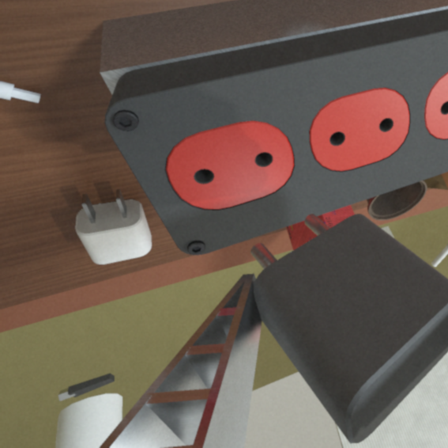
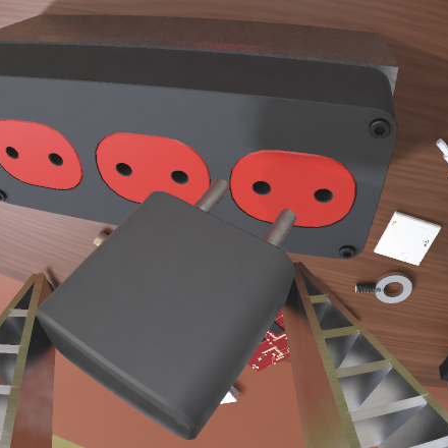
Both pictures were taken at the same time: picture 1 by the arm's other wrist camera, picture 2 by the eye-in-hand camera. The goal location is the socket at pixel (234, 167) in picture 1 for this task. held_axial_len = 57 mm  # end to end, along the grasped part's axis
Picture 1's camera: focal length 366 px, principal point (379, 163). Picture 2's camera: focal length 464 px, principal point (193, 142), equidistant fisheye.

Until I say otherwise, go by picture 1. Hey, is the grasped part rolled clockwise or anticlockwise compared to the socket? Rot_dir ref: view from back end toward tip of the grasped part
clockwise
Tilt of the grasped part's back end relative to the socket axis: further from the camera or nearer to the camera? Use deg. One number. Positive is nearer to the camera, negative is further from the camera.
2
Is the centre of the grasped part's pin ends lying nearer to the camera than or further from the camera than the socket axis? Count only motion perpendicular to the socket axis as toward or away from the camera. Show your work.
Picture 1: tip at (284, 232), socket at (234, 167)
Picture 2: tip at (255, 198), socket at (292, 191)
Let g be the gap along the axis, d the offset away from picture 1's camera, and s the offset to the right in picture 1
s ≈ 9.7 mm
In picture 1 it looks 23.0 mm out along the axis: 0.56 g + 0.83 d - 0.06 s = 23.0
In picture 2 it looks 2.9 mm out along the axis: 0.7 g - 0.71 d - 0.04 s = 2.9
Solving: g = 19.9 mm, d = 15.0 mm
Final answer: further
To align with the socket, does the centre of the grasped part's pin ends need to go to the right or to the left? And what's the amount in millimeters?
left, 9.7 mm
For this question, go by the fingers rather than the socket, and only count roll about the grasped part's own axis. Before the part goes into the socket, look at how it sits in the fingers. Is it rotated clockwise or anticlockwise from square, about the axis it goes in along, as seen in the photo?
It's rotated anticlockwise from square.
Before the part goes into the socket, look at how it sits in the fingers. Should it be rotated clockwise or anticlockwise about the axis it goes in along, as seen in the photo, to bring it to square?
It should be rotated clockwise.
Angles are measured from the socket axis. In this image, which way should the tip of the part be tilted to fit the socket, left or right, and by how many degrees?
Right, 19 degrees
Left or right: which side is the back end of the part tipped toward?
Right
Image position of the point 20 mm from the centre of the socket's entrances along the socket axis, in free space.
(242, 206)
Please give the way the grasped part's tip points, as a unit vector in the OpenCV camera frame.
[-0.68, -0.40, 0.61]
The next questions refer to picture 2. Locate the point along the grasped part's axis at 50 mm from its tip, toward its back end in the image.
(131, 356)
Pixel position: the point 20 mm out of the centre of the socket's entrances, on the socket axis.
(285, 242)
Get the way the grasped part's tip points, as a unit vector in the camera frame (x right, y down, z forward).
[0.55, -0.55, 0.62]
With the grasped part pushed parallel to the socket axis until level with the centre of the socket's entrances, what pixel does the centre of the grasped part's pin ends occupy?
(266, 148)
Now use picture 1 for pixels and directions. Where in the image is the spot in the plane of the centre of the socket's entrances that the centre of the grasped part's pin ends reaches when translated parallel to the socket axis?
(272, 195)
